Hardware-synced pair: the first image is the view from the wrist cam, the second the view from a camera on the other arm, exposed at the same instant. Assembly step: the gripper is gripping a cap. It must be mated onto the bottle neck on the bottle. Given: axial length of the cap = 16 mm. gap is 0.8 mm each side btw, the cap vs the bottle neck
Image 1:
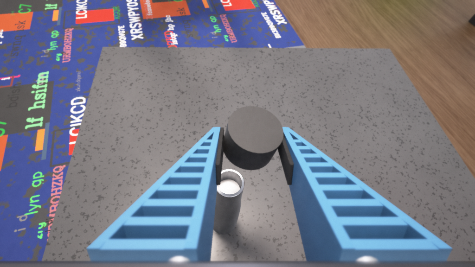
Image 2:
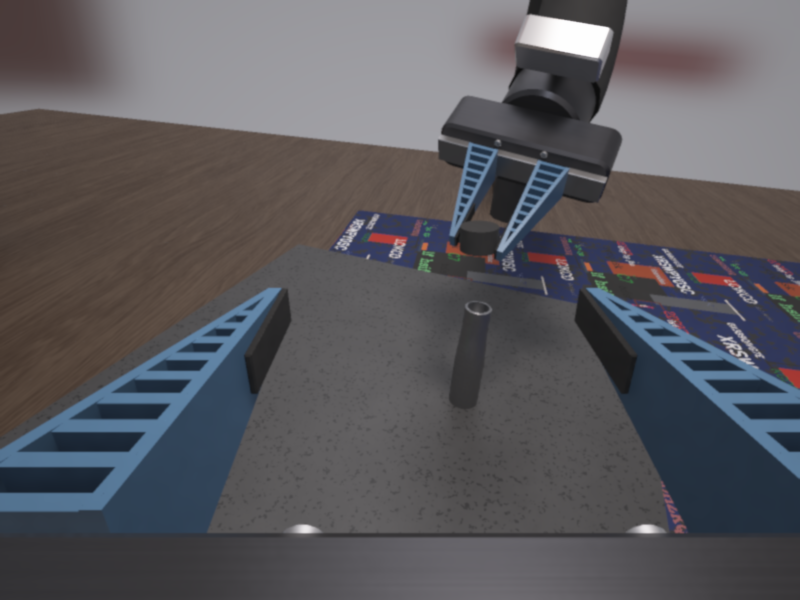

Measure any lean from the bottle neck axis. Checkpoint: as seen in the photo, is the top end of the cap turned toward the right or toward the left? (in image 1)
right
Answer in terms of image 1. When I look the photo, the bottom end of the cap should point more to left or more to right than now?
right
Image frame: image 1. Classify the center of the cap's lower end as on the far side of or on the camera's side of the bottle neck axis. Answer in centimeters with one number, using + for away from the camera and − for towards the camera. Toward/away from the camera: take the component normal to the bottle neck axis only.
0.12
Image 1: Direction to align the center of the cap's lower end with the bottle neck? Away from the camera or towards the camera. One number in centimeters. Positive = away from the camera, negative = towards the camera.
-0.12
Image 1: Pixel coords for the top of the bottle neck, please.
x=229, y=182
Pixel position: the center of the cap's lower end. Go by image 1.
x=247, y=147
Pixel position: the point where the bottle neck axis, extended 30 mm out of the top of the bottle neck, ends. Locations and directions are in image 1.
x=232, y=159
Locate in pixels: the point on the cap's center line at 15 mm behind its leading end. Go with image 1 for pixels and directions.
x=255, y=129
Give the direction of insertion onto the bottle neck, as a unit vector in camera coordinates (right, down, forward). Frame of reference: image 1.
[-0.09, 0.56, 0.82]
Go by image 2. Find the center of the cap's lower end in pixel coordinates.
x=478, y=249
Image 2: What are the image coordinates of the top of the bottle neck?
x=478, y=307
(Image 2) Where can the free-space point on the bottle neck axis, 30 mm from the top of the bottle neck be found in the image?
x=485, y=268
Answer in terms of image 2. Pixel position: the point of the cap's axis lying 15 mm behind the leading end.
x=479, y=227
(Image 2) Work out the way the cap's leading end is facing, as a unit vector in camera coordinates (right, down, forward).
[0.02, 0.90, 0.44]
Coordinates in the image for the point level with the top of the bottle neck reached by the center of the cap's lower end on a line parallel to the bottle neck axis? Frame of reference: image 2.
x=469, y=305
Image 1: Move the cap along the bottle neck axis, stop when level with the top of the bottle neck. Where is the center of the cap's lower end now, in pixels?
x=239, y=182
